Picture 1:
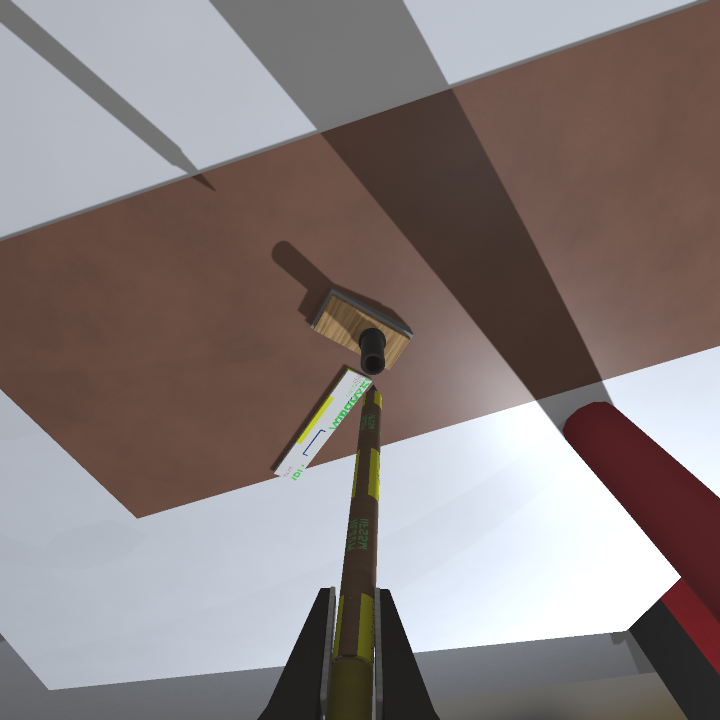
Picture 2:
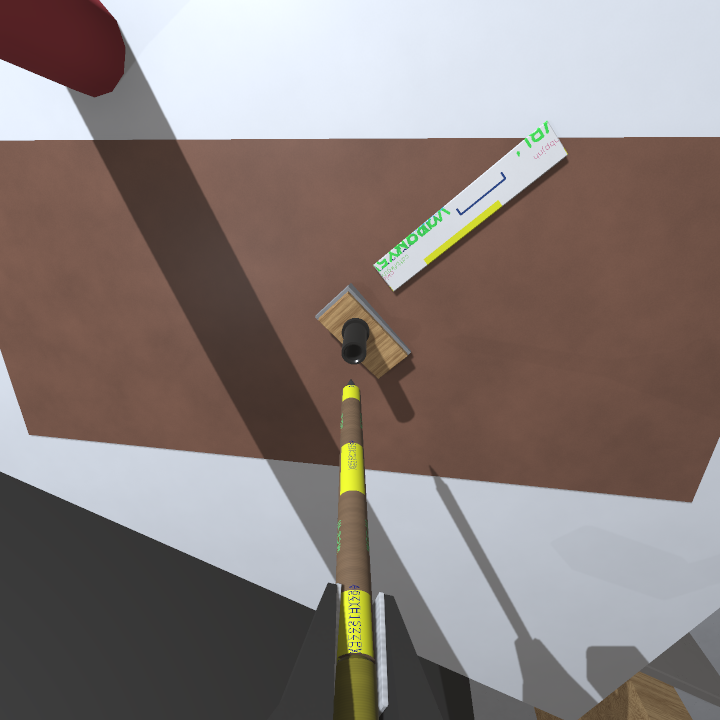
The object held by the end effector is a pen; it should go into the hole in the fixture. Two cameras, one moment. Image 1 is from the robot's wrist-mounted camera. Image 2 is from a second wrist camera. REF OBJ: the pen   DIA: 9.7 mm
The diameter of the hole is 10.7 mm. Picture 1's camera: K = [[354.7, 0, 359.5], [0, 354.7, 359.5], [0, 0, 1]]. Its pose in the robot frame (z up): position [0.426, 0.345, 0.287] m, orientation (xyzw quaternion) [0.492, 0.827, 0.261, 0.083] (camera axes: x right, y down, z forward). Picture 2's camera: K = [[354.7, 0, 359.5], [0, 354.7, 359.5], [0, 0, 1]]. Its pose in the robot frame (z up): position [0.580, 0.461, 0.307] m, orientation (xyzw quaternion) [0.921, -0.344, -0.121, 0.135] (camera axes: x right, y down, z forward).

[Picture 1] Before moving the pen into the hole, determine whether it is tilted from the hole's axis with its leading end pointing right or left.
Right

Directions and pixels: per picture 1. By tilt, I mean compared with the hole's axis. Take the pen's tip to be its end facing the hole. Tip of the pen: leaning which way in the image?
Right

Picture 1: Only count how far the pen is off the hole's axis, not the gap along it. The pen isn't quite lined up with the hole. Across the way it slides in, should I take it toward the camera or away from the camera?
away

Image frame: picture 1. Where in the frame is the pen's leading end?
(373, 385)

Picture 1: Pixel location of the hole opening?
(372, 364)

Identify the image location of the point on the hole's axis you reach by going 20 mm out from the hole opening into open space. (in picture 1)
(373, 380)

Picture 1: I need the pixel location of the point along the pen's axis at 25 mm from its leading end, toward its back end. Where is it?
(371, 411)

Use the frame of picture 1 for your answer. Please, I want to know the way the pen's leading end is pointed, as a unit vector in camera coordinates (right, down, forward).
[0.07, -0.44, 0.89]

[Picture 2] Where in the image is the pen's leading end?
(350, 379)

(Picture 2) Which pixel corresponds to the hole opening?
(353, 353)

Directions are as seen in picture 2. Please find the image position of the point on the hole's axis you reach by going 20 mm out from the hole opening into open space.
(352, 368)

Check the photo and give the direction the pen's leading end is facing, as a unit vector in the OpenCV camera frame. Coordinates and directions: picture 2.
[-0.03, -0.46, 0.89]

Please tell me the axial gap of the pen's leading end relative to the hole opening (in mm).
29.4

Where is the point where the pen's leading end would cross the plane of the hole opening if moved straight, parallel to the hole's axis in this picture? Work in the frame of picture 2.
(353, 356)

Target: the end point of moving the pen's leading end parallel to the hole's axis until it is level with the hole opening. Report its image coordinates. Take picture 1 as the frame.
(372, 361)

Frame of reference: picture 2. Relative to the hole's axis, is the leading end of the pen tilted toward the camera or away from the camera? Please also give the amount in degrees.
1° toward

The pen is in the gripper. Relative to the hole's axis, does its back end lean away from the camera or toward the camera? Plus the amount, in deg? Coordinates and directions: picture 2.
1° away
